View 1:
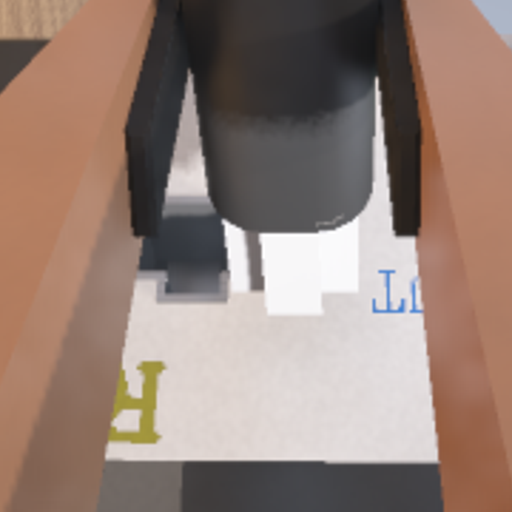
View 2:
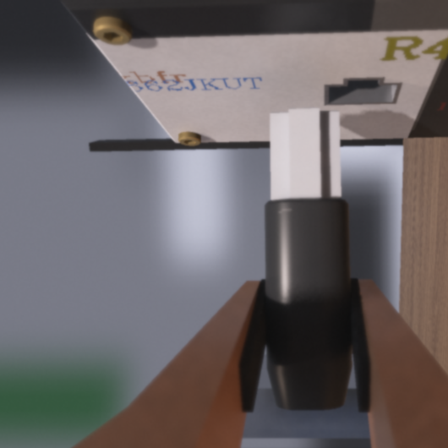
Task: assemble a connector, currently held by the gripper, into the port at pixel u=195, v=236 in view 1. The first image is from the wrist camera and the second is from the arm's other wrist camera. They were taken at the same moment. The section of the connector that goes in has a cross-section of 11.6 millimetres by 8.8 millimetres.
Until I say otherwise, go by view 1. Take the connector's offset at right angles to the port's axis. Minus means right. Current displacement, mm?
-9.3 mm
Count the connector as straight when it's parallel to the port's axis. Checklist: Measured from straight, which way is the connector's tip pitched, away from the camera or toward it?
The tip is pitched 8° toward the camera.
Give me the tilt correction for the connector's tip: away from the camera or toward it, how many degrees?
Away from the camera, 8°
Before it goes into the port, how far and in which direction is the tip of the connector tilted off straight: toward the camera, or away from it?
8° toward the camera
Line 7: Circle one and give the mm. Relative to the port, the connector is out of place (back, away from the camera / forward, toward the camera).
Forward, toward the camera, 6.3 mm
